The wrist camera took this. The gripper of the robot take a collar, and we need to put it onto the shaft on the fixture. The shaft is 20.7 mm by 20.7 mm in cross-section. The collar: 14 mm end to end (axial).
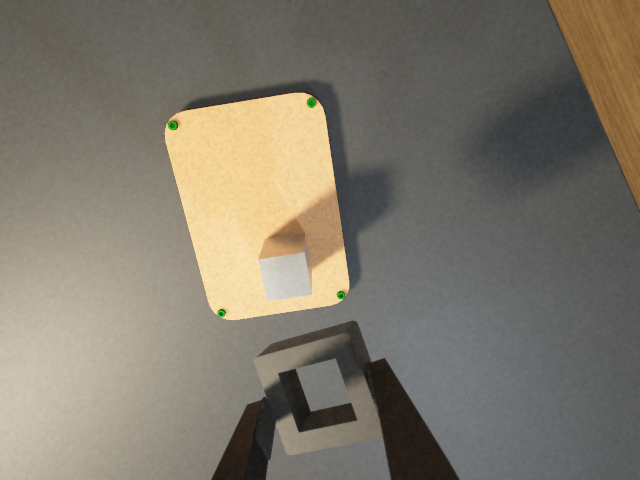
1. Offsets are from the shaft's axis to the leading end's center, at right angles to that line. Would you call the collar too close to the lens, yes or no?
No
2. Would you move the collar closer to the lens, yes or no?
Yes
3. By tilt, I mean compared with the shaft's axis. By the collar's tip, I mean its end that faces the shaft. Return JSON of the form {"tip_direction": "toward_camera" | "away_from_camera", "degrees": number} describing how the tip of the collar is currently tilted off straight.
{"tip_direction": "away_from_camera", "degrees": 12}
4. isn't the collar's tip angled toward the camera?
no
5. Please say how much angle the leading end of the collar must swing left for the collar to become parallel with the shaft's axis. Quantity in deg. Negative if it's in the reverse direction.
17
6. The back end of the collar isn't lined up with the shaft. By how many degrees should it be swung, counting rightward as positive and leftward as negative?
+17°
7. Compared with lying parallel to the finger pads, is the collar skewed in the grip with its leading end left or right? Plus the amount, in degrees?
Right, 10°
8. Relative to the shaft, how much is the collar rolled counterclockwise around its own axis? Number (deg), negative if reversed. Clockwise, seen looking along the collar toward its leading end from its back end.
13
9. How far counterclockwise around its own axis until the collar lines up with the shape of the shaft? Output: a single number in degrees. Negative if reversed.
-13
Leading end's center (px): (327, 378)
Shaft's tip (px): (285, 277)
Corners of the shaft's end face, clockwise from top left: (258, 259), (304, 252), (312, 294), (267, 301)
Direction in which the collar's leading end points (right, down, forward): [0.26, -0.10, 0.96]
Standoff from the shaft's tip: 42.5 mm
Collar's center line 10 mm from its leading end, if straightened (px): (328, 396)
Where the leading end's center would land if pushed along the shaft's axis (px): (323, 320)
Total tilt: 21°
